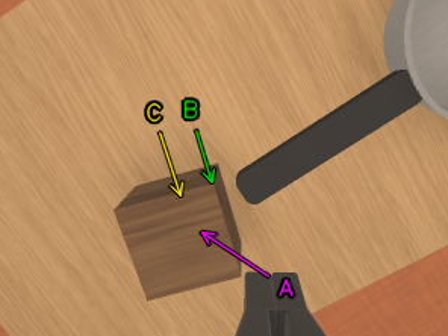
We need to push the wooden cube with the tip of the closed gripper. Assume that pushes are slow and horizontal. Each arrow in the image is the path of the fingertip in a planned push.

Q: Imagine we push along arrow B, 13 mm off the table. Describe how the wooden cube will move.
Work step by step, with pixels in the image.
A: The push goes from (196, 130) to (211, 182).
In the image, it goes mostly down.
The center of mass is at (184, 228). Projected to the push's height, it's at (187, 219).
The push's line passes right of the center of mass.
Pushing down, right of the center of mass, turns it clockwise.
Answer: It slides, and turns clockwise by about 20° (seen from above).
